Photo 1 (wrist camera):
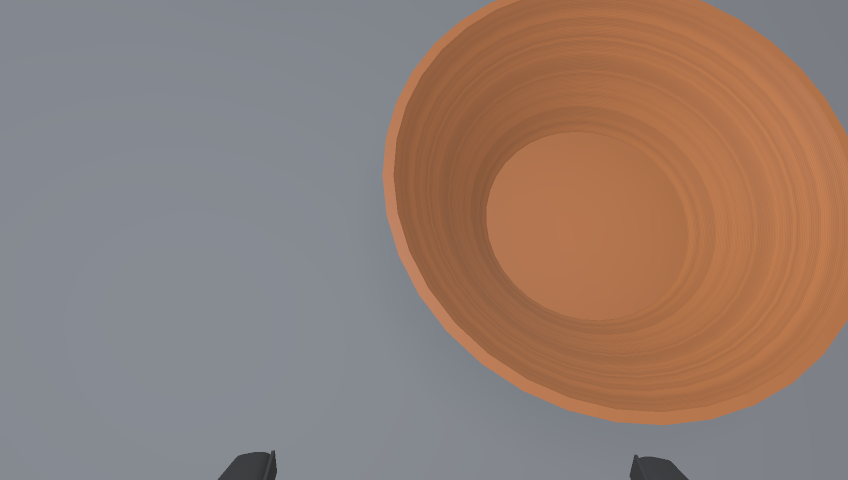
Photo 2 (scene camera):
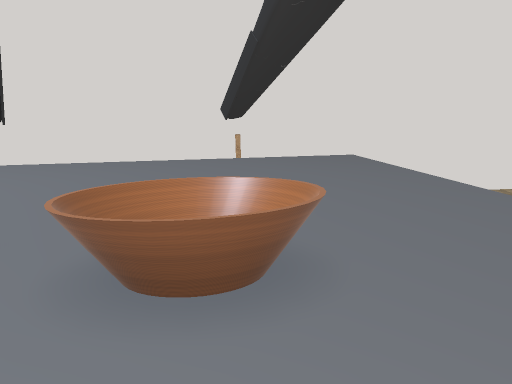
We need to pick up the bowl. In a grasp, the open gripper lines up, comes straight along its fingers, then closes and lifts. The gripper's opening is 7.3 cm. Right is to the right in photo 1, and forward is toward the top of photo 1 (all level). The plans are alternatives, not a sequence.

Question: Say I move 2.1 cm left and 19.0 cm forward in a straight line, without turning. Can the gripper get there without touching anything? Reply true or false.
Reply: true

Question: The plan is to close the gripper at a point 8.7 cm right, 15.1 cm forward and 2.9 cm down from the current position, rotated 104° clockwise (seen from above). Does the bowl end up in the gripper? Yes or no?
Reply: No

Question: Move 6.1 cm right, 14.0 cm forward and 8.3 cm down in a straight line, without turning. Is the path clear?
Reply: No.

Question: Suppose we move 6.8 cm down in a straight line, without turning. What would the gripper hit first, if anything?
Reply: Nothing

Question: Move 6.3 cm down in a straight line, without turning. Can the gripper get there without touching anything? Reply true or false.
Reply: true
